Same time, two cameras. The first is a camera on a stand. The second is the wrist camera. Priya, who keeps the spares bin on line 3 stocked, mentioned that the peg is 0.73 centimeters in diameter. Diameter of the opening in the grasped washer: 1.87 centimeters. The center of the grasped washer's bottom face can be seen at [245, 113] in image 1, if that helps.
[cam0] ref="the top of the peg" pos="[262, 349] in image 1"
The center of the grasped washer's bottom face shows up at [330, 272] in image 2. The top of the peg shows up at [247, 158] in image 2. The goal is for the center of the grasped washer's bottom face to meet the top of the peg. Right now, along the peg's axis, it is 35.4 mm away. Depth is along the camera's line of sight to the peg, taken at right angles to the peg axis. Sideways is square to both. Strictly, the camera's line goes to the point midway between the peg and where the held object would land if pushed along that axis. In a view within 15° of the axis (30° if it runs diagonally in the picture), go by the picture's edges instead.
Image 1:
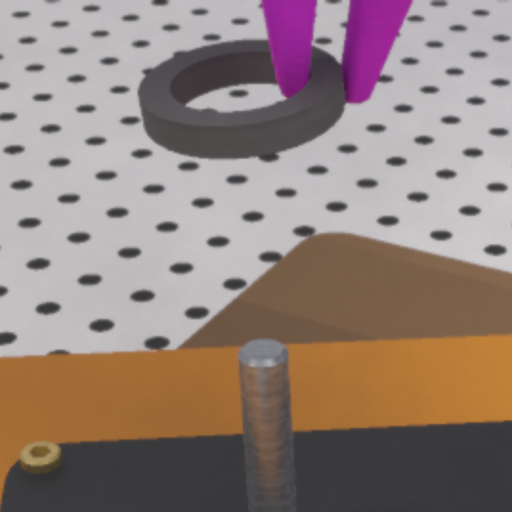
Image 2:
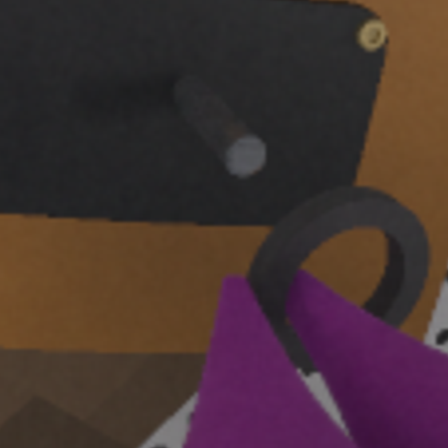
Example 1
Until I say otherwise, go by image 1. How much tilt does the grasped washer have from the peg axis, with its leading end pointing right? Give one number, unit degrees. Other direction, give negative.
4.7
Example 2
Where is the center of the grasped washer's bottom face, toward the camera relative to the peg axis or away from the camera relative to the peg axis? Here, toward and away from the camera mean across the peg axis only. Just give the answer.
away
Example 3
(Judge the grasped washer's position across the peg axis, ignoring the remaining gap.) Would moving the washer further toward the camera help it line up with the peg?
Yes
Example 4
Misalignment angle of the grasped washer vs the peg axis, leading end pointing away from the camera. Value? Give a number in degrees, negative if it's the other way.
0.8
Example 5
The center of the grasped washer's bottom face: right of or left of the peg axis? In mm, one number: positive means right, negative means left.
-0.4
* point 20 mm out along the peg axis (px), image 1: [255, 226]
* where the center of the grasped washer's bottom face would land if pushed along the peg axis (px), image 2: [246, 175]
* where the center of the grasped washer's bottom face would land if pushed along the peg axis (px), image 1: [259, 338]
